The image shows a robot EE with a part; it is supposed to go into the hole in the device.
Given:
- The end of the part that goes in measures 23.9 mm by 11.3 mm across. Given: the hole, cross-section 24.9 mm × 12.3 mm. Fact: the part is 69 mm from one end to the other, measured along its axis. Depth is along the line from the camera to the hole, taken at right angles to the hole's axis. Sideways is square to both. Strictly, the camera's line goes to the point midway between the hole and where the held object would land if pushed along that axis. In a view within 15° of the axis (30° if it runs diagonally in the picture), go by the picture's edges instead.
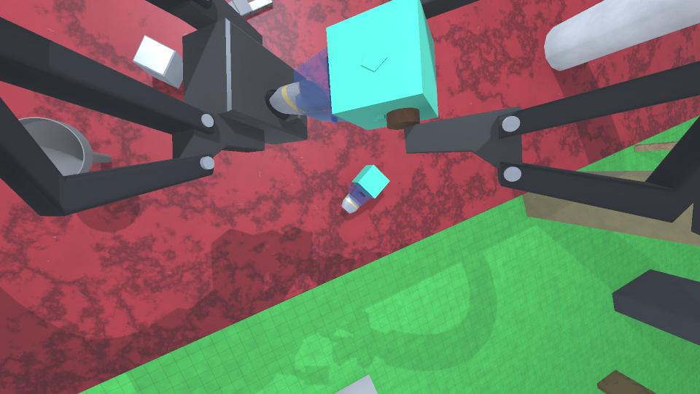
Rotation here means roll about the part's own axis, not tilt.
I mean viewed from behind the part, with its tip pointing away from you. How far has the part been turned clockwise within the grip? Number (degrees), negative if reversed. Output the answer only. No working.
9

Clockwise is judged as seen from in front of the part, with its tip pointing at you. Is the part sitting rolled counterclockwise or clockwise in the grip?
counterclockwise
